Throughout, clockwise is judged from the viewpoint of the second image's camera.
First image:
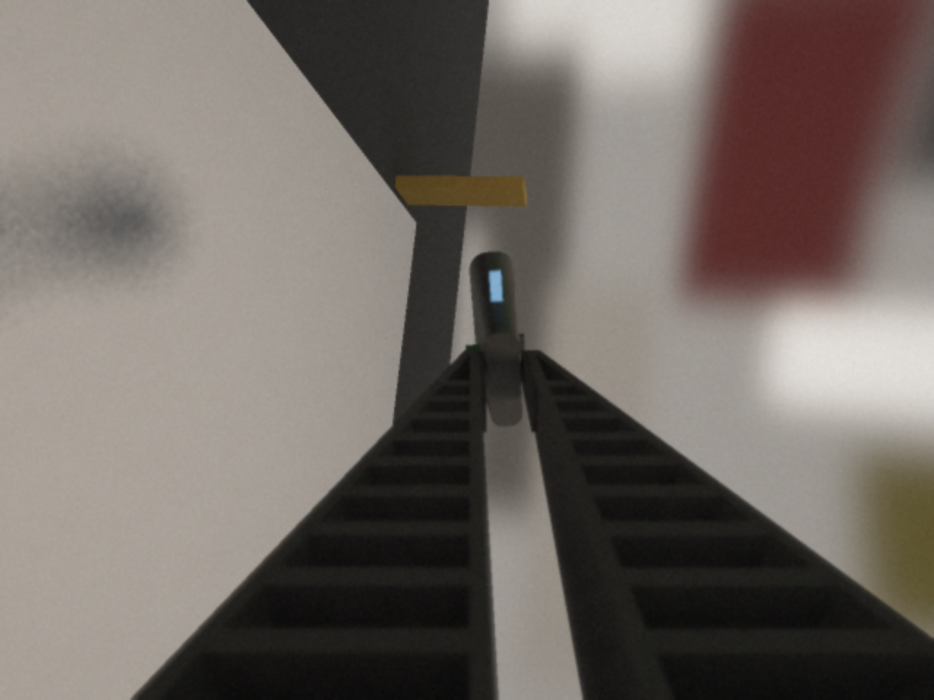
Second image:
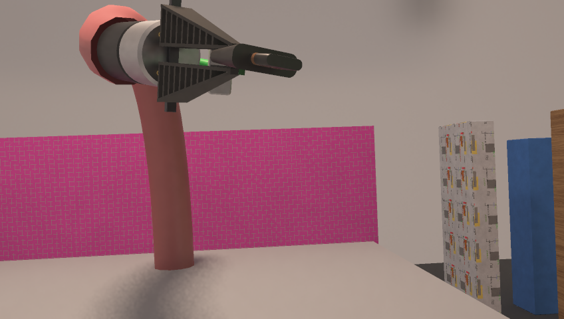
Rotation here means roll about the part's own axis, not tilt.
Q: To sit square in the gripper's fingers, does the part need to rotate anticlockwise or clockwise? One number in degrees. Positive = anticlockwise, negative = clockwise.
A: +4.7
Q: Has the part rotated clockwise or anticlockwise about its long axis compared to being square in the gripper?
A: clockwise
